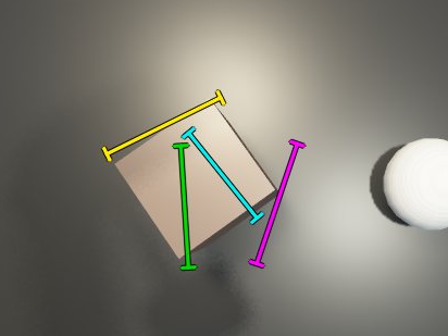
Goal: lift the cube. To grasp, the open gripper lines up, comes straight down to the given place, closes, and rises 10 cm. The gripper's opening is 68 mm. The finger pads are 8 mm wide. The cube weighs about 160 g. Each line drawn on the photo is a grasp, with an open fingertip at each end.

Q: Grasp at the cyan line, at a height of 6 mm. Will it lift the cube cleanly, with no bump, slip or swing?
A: Yes
